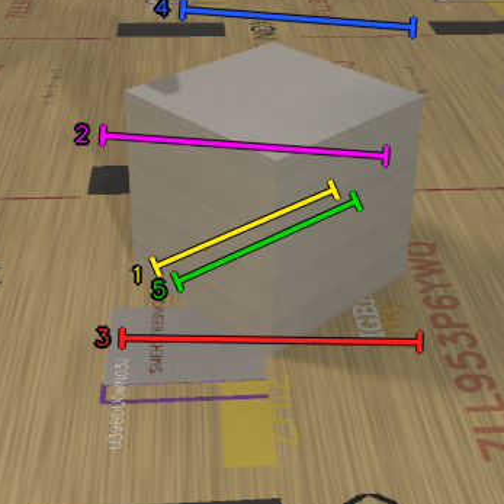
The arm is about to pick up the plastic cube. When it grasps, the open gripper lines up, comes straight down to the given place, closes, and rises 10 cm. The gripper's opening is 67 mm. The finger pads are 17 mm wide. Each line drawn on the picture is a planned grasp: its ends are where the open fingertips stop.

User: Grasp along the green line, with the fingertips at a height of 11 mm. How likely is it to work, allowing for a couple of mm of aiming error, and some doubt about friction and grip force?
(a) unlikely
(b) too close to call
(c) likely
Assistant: c
